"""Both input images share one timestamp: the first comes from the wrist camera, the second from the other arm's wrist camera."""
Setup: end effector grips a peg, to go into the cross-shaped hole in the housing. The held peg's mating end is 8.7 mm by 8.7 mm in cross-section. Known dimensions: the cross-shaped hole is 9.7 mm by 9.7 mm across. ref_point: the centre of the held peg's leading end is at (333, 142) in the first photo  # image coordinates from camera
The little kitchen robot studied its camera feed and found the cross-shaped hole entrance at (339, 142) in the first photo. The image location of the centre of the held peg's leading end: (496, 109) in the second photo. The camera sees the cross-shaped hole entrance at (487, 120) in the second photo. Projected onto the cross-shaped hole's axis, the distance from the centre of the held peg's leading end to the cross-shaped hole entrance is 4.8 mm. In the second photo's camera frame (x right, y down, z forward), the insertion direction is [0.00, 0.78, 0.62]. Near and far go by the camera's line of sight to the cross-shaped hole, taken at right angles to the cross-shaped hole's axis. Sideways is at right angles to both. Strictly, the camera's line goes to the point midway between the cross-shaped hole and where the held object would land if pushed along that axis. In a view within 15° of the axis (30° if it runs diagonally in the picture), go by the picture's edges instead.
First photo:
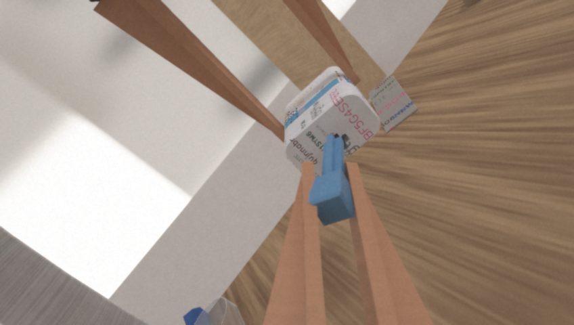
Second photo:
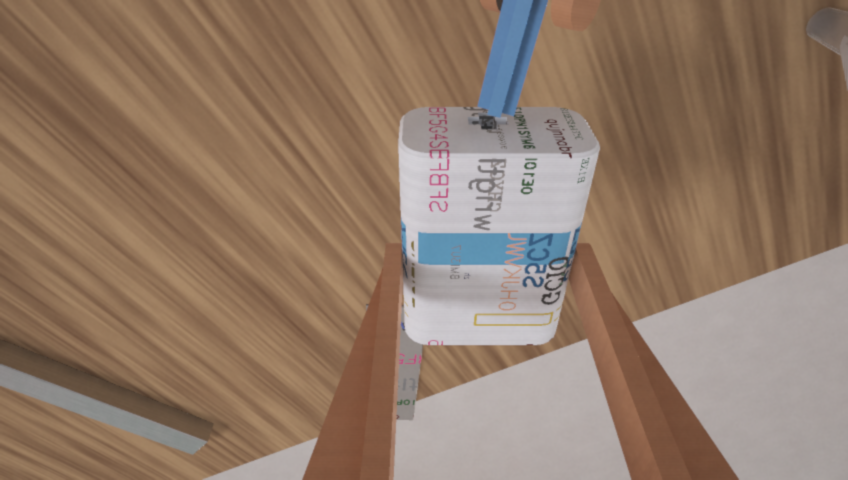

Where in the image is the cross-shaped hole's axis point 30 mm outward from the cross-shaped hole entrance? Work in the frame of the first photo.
(350, 171)
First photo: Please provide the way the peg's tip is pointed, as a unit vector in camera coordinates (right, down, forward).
[0.13, -0.53, 0.84]
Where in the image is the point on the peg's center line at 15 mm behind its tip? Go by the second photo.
(514, 43)
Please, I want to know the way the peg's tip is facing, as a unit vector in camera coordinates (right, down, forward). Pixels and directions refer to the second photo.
[-0.16, 0.77, 0.62]
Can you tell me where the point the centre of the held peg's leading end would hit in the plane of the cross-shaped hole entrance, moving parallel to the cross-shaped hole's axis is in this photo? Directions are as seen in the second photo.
(494, 128)
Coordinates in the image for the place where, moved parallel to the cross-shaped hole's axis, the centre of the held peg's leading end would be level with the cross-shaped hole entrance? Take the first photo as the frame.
(332, 138)
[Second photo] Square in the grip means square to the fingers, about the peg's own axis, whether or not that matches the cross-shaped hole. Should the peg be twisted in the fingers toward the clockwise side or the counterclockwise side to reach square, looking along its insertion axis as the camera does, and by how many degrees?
the clockwise side, 30 degrees
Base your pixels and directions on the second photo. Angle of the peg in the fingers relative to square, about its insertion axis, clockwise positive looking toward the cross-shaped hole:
-30°
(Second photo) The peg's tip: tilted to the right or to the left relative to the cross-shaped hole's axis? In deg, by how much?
9° left
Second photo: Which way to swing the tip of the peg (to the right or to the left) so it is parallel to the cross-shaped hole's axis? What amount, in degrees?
9° right
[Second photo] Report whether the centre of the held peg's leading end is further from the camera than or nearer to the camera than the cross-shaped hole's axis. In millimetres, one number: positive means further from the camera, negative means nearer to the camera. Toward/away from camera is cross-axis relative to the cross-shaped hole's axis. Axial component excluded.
-4
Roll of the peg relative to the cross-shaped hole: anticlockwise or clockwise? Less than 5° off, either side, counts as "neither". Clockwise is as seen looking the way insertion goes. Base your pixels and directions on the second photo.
clockwise
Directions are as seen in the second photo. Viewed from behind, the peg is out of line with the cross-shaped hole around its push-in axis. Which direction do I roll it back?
Counterclockwise
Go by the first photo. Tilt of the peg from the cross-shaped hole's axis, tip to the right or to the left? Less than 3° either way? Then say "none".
right
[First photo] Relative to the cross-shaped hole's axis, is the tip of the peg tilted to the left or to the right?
right
